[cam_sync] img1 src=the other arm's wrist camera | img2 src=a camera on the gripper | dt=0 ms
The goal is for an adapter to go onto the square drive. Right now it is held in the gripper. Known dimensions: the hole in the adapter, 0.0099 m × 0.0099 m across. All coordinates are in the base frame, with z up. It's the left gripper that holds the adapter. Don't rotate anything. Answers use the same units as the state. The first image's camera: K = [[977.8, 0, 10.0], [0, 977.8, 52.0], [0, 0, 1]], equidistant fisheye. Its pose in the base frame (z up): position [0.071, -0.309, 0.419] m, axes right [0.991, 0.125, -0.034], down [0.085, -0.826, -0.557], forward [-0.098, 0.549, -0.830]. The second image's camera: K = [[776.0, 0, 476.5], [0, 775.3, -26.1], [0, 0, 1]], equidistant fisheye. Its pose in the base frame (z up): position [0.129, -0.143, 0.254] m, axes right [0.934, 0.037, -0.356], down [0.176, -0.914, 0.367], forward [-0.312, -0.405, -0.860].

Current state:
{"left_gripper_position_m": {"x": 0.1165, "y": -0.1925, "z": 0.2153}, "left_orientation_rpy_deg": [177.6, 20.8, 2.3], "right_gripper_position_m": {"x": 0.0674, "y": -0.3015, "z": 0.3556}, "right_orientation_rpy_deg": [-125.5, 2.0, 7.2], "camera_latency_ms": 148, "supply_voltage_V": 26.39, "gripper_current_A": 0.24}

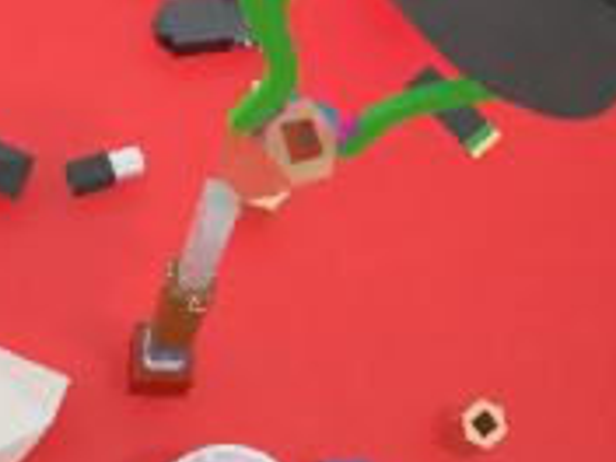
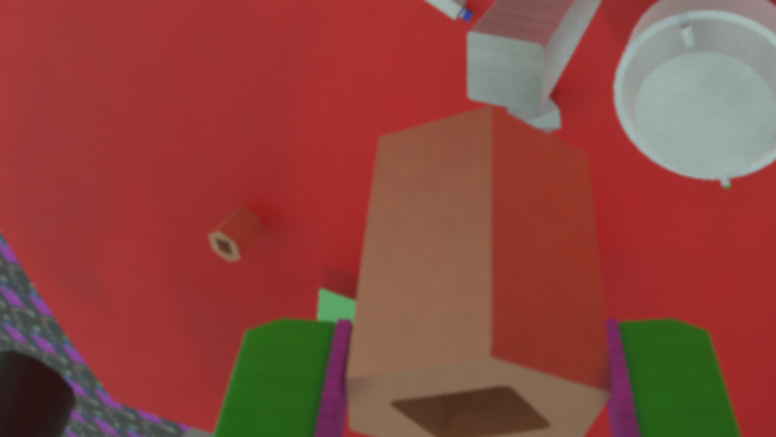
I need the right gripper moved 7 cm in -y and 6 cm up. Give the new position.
{"x": 0.0674, "y": -0.3715, "z": 0.4156}
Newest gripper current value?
0.24 A
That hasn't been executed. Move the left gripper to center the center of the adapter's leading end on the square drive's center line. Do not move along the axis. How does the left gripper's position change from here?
{"x": -0.0045, "y": -0.0002, "z": 0.0000}
